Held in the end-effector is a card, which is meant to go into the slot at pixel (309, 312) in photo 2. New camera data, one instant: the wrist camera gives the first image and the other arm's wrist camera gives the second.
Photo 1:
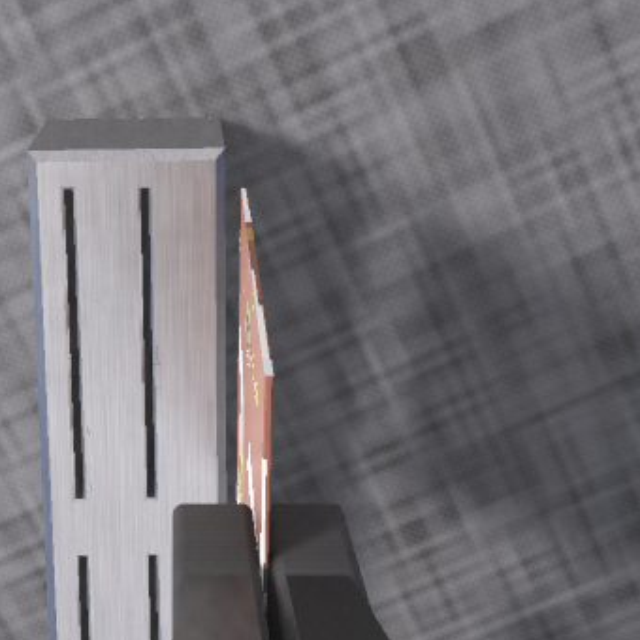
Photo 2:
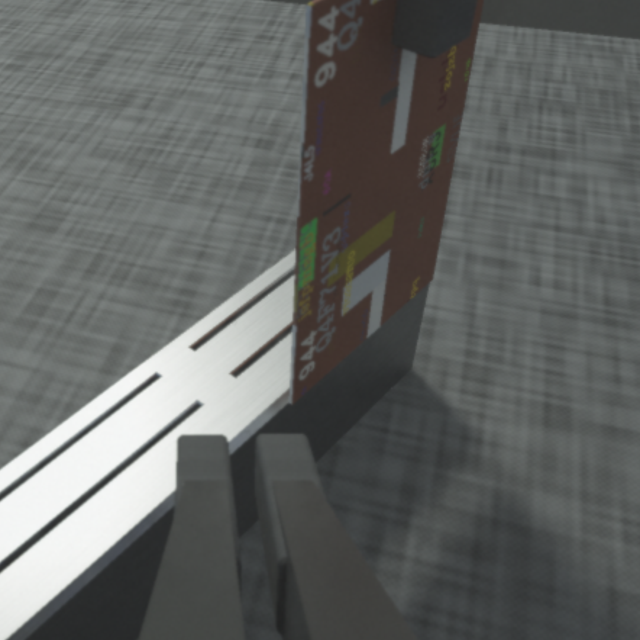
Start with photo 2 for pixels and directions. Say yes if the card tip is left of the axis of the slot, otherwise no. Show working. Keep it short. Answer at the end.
Tip at (366, 337), slot at (309, 312)
Gap along the axis ≈ 1.5 mm
Pushed straight in, it lands at (365, 342)
Its miss has a component of 59.4 px right
Scale that way ≈ 4.37 px/mm
Offset = 59.4 / 4.37 = 13.6 mm
Answer: No

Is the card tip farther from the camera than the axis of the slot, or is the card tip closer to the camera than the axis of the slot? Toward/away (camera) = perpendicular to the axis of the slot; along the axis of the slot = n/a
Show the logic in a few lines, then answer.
Photo 2: tip at (366, 337), slot at (309, 312)
Photo 1: tip at (241, 347), slot at (147, 349)
Let g be the gap along the axis, d the offset away from photo 2's camera, and s the offset to the right in photo 2
s ≈ 13.6 mm
In photo 2 it looks -4.4 mm out along the axis: 0.74 g + 0.67 d - 0.03 s = -4.4
In photo 1 it looks -1.4 mm out along the axis: 0.32 g - 0.76 d - 0.57 s = -1.4
Solving: g = 1.6 mm, d = -7.7 mm
Answer: Closer

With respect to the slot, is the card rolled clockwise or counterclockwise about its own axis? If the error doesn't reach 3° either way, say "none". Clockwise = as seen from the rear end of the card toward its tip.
none

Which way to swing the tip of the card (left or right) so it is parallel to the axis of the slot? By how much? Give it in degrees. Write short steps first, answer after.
Tip at (366, 337)
50 mm back along its center line: (389, 145)
If it were straight, that would be at (395, 145)
The difference has a component of 5.9 px left
At about 5.43 px/mm, that's 5.9 / 5.43 = 1.1 mm
Its rear end leans asin(1.1 / 50) = 1° that way, so its tip points right
Answer: 1° left
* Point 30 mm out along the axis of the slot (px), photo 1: (142, 414)
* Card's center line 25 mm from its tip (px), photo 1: (245, 403)
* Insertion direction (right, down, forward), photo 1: [0.01, -0.27, 0.96]
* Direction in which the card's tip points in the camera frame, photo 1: [0.02, -0.29, 0.96]
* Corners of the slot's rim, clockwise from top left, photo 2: (233, 371), (370, 259), (374, 261), (238, 374)
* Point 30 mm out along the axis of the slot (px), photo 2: (318, 208)
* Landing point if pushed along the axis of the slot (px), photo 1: (241, 345)
